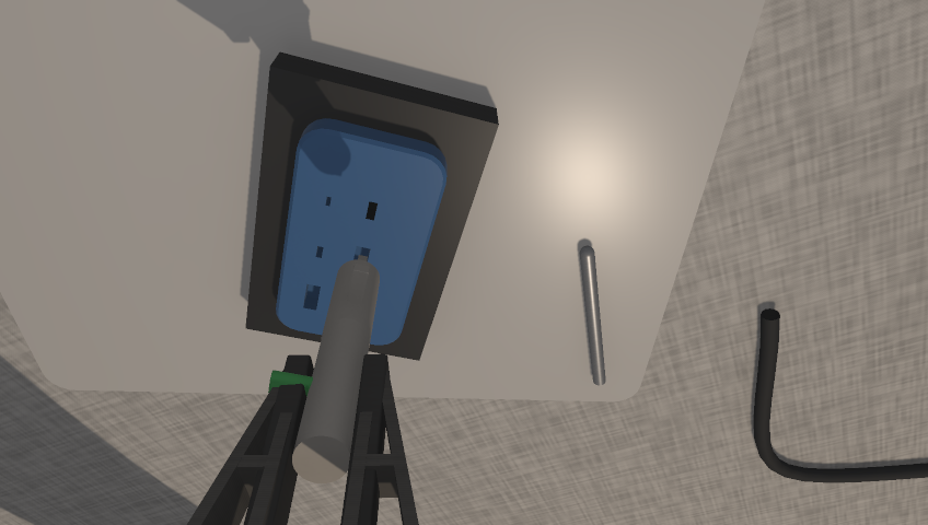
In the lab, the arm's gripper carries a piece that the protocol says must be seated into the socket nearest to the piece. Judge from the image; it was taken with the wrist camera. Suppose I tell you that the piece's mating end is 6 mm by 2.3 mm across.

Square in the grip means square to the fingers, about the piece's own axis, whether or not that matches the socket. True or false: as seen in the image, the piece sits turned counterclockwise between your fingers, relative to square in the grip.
False
